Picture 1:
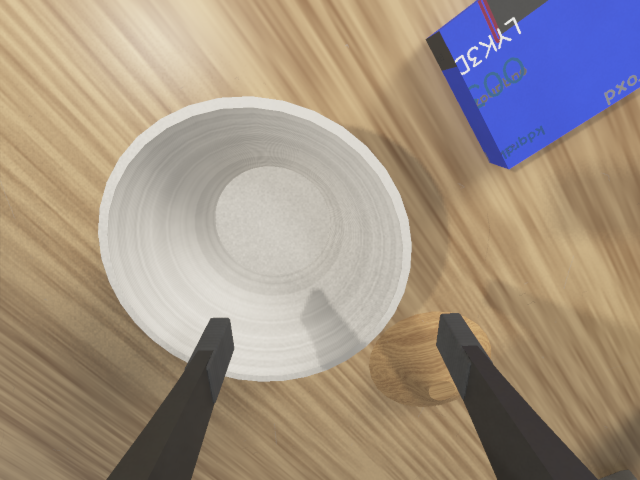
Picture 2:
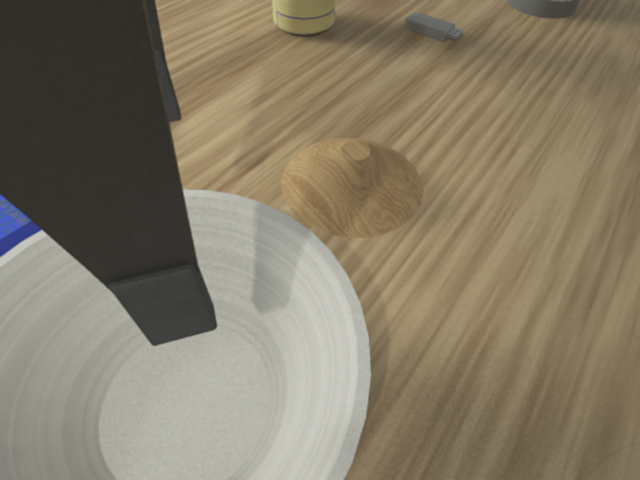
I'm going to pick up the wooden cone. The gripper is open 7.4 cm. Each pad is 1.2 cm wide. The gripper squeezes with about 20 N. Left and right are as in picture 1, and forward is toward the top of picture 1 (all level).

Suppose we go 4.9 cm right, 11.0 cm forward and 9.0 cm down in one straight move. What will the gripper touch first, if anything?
The bowl
